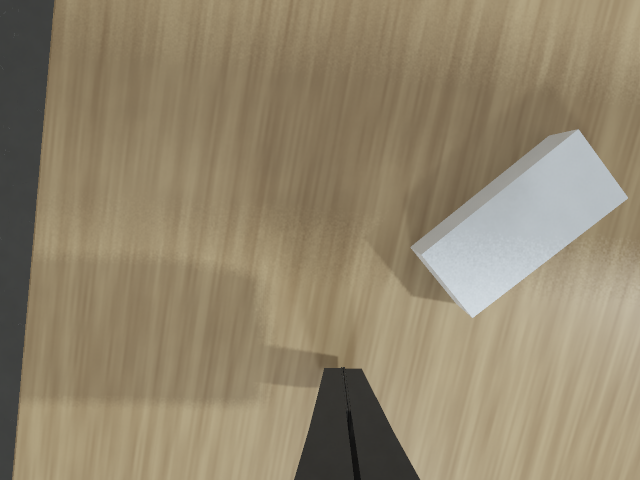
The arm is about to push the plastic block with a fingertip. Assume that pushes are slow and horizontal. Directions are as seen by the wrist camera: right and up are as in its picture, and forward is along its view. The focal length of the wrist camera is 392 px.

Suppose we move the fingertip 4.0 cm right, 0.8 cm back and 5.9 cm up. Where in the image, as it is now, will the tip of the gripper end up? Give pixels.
(453, 230)

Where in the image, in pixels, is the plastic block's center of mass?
(511, 224)

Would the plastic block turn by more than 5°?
Yes.
